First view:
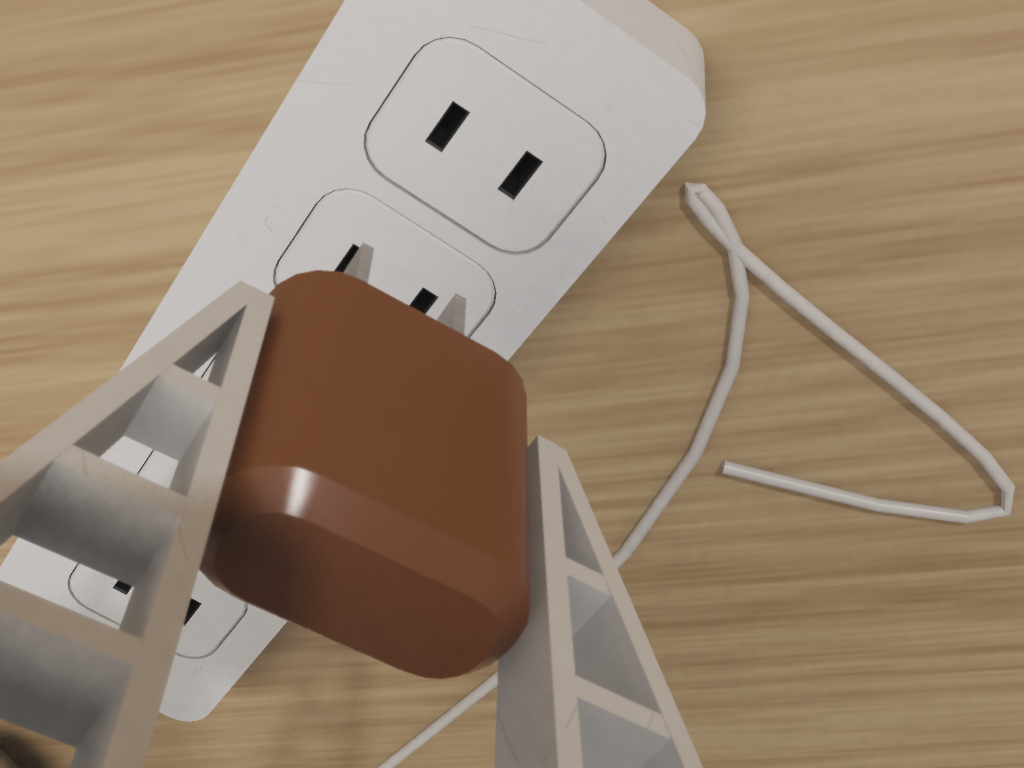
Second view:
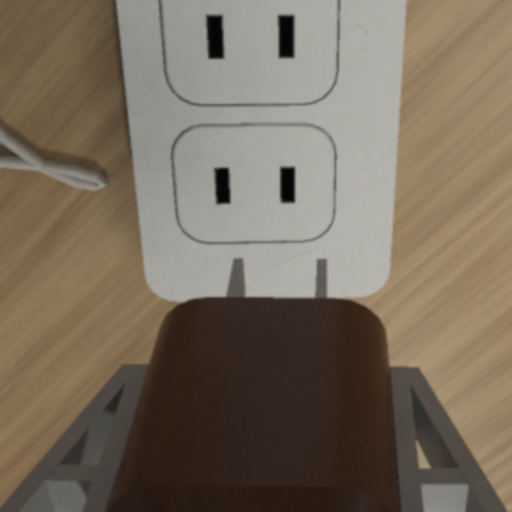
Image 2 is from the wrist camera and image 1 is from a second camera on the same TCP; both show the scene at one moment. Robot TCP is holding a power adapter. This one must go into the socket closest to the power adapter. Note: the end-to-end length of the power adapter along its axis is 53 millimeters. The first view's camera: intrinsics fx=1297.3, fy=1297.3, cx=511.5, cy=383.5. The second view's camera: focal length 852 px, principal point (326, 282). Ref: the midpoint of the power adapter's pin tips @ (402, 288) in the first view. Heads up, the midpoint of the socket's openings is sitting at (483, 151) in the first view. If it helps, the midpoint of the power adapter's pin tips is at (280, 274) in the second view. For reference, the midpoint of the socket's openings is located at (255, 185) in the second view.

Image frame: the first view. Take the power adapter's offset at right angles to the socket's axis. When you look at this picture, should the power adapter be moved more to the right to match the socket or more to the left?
right

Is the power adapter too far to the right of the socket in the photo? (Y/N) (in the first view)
N

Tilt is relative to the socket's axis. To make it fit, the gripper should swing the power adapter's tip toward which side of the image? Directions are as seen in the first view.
Right

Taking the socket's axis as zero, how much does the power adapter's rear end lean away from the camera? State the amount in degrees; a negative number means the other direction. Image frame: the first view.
-2.6

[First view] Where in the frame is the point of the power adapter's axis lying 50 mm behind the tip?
(362, 573)

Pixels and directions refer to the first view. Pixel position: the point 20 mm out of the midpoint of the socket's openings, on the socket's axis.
(464, 215)

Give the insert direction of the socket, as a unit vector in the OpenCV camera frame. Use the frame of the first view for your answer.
[0.11, -0.57, 0.81]

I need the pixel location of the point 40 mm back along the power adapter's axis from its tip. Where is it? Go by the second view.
(260, 465)

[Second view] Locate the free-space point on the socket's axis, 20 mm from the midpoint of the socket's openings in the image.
(255, 231)

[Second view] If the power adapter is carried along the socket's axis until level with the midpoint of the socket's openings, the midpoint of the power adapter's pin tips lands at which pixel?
(275, 173)

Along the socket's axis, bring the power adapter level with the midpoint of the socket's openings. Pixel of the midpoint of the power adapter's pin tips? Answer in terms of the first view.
(451, 148)
